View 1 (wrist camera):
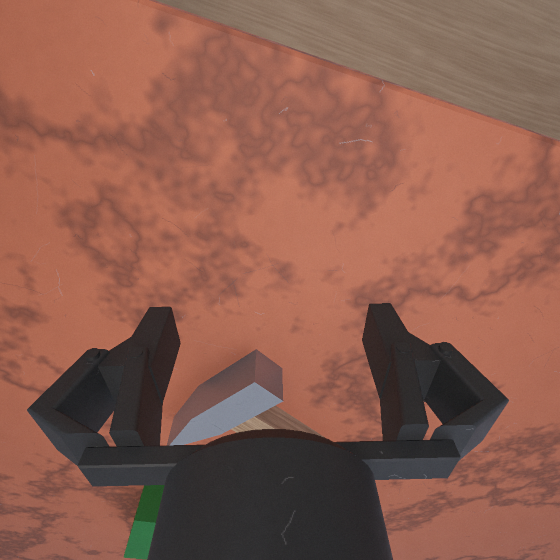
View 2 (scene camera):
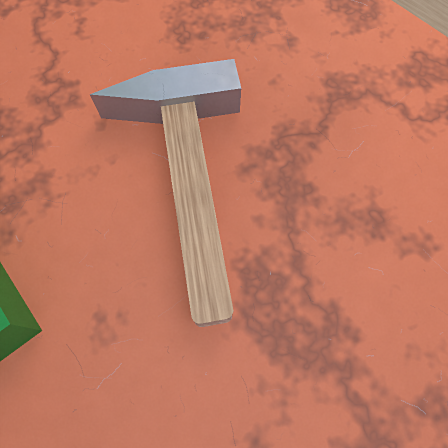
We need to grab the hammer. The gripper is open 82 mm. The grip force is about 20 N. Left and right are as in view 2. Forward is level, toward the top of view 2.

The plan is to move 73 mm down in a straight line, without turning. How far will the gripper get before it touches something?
About 68 mm
